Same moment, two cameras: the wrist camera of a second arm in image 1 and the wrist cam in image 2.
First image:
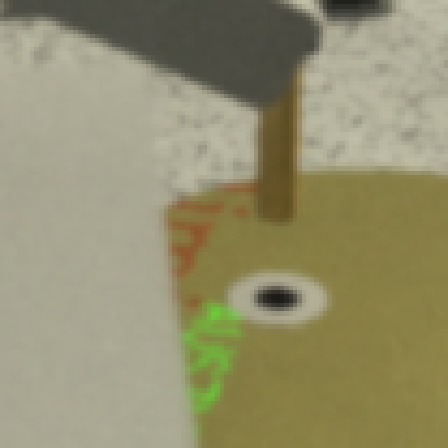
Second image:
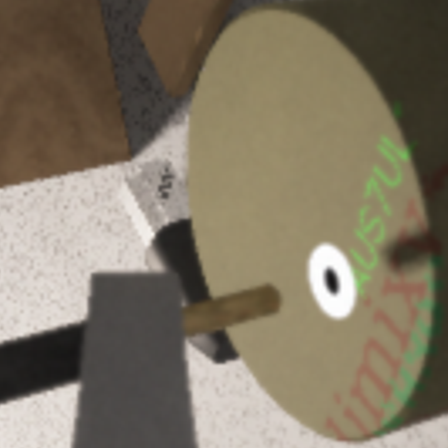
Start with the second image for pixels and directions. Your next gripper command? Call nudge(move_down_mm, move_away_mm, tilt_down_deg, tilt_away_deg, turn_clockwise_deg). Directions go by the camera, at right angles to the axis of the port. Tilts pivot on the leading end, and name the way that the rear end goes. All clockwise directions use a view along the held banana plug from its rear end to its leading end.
nudge(-0.1, 0.2, 0, 0, 0)
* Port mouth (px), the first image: (277, 298)
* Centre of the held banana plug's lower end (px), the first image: (276, 217)
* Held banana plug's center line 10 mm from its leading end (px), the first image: (279, 123)
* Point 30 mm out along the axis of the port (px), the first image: (285, 15)
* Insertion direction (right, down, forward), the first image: [0.02, 0.86, 0.50]
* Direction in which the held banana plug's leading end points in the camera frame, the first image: [0.02, 0.86, 0.50]
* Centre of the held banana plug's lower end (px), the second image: (275, 297)
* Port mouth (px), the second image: (331, 281)
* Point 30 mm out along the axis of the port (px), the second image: (131, 335)
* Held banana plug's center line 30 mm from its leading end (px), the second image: (66, 355)
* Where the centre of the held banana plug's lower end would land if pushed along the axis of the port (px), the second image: (333, 281)
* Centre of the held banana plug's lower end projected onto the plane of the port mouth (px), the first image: (274, 298)
